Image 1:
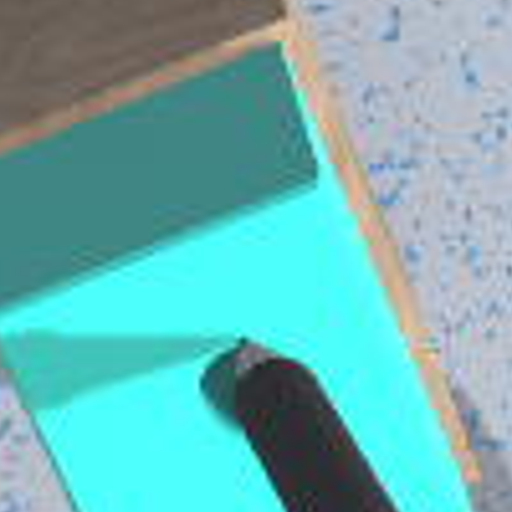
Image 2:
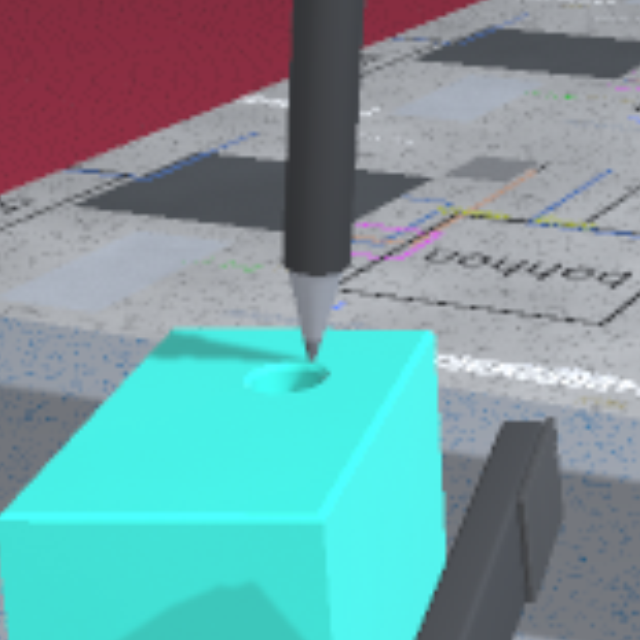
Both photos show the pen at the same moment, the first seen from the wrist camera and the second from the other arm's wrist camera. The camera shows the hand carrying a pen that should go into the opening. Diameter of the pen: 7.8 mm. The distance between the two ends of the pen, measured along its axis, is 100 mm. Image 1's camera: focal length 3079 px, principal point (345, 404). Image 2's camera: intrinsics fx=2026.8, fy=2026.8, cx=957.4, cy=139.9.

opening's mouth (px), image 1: (245, 391)
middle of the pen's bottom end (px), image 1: (243, 341)
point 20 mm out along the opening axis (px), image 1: (264, 484)
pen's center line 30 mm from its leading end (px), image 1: (324, 482)
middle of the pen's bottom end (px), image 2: (311, 360)
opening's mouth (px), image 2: (286, 377)
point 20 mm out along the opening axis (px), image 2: (274, 216)
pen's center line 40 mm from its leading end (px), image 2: (326, 45)
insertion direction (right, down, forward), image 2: [-0.02, 0.96, 0.28]
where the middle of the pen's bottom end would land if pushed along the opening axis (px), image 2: (311, 362)
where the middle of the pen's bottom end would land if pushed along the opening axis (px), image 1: (243, 340)
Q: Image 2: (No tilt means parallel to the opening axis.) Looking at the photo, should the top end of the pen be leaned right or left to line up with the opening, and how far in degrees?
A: Left, 6°
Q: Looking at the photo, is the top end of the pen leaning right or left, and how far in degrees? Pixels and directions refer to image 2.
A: Right, 6°
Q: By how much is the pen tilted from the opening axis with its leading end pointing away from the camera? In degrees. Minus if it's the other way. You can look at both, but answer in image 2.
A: 6
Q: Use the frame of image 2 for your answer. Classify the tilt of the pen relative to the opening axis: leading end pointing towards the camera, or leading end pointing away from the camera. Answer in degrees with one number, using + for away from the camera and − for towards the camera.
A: 6
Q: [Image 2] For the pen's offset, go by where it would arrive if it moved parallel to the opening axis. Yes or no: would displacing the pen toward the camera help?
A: Yes
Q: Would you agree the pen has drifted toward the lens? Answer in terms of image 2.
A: No
